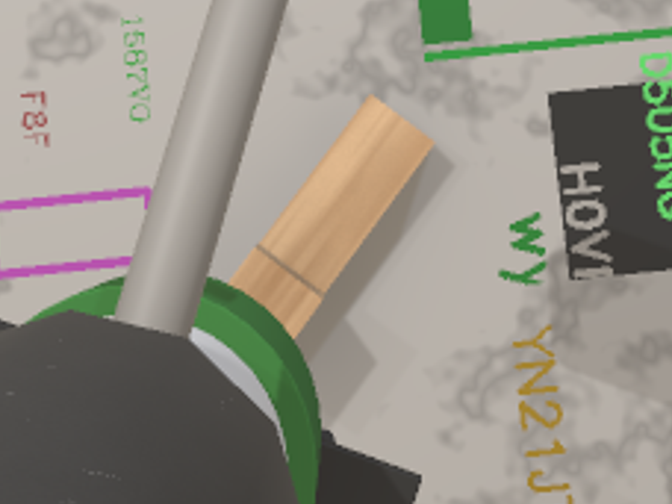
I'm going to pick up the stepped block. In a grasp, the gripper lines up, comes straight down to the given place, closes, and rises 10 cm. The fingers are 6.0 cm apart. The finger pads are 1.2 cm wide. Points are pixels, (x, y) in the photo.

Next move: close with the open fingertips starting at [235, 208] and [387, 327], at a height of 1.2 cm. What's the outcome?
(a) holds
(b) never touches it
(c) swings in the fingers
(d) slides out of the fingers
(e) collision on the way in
a
